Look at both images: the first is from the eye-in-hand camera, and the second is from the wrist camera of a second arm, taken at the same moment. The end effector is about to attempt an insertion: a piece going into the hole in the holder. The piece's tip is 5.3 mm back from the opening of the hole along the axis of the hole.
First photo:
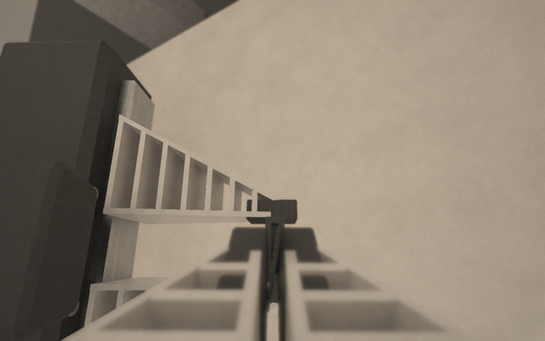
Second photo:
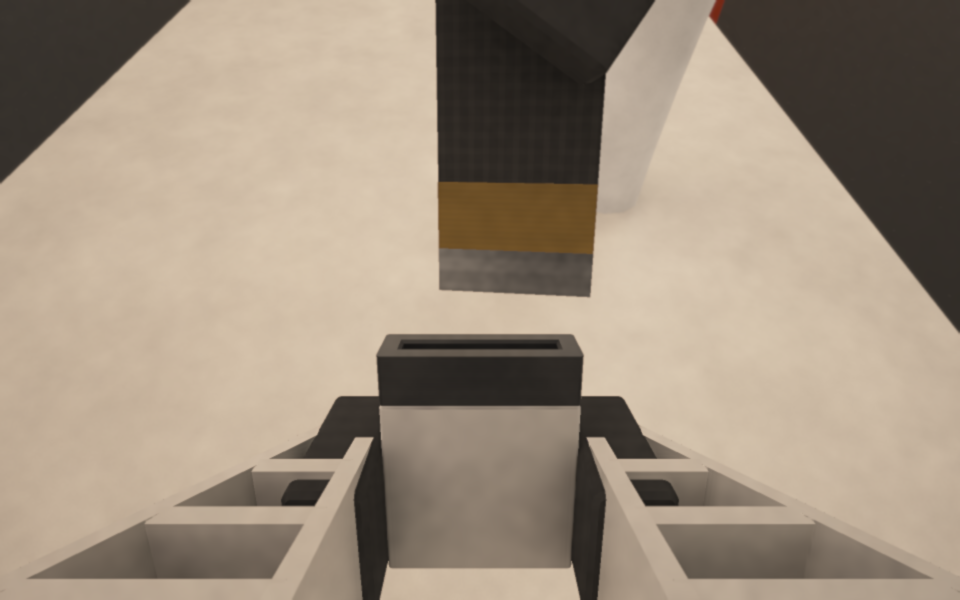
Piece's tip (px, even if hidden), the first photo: (274, 259)
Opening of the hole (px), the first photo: (274, 248)
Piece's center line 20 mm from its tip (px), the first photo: (274, 260)
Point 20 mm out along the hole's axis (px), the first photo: (275, 246)
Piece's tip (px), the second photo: (513, 292)
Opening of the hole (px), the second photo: (480, 344)
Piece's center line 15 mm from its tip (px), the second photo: (518, 122)
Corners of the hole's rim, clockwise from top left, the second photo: (403, 340), (556, 340), (559, 348), (400, 348)
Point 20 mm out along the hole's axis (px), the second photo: (480, 126)
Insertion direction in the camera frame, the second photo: [0.00, 0.96, 0.28]
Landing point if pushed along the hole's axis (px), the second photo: (512, 344)
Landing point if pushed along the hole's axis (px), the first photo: (274, 259)
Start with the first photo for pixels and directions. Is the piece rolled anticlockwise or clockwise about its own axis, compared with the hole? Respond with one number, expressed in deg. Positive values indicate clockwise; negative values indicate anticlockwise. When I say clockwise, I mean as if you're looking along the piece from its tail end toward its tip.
+9
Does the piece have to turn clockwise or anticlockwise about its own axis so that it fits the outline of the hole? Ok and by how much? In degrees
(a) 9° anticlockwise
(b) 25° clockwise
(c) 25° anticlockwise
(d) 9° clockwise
a
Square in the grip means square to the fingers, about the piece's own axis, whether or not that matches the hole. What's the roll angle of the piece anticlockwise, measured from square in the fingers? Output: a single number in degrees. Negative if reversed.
-9
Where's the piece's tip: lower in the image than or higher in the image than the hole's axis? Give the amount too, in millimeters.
3.2 mm lower
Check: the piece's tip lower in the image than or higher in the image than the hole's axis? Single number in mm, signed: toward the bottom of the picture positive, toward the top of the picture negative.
+3.2
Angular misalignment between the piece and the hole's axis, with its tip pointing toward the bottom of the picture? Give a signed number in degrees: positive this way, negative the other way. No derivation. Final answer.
0
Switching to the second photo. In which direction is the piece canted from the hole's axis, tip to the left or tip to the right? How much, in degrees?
0°
